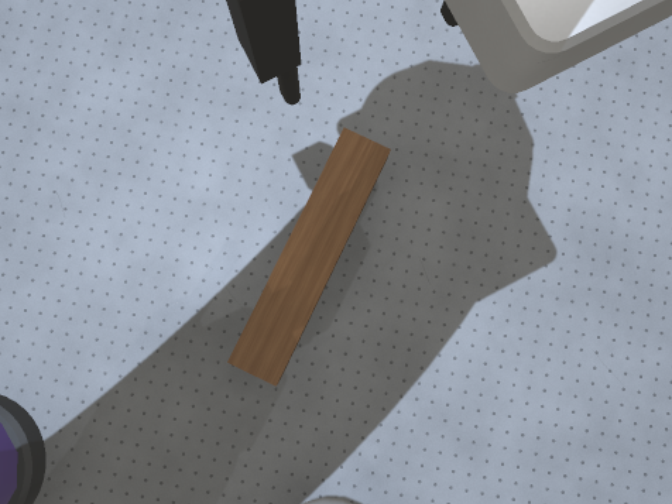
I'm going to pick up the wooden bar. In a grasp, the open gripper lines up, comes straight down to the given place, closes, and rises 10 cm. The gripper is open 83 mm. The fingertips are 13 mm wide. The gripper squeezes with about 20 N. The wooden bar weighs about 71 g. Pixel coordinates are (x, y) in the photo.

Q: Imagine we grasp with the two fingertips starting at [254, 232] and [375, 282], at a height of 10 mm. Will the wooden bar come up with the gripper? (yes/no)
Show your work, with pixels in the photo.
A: Way in: clear.
The fingers overlap it by 12 mm from their tips.
Width at the pads: 32 mm
Once gripped, the pads press on it head-on.
Weight: about 71 g
Center of mass: [311, 255], 1 mm horizontally from the middle of where it's gripped
The pads can hold that.
Answer: yes
